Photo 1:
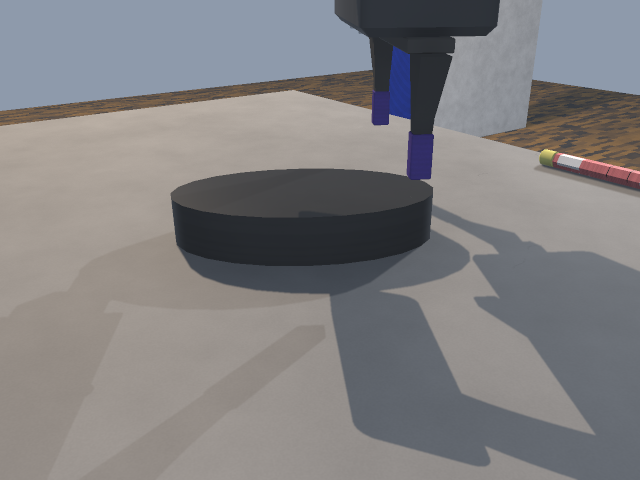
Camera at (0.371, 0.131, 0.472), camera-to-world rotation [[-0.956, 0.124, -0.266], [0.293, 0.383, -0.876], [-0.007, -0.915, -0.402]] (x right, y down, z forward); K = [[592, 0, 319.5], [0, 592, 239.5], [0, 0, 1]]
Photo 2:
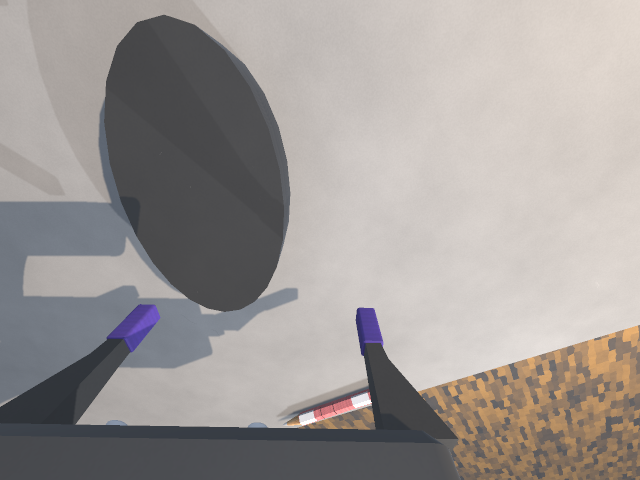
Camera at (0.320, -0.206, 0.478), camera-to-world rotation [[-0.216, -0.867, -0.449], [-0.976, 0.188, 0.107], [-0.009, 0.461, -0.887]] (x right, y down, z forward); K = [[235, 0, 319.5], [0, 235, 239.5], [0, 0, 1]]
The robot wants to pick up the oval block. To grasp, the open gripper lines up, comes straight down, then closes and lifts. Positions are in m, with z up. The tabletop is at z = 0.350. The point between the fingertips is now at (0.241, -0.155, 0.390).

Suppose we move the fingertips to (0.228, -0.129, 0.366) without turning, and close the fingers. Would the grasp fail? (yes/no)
yes

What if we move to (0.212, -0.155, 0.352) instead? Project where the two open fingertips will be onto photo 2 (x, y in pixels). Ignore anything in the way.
(213, 302) and (355, 304)

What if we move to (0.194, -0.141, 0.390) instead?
(178, 372) and (343, 375)

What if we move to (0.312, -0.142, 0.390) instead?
(29, 180) and (293, 184)

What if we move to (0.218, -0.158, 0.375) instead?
(198, 321) and (363, 324)
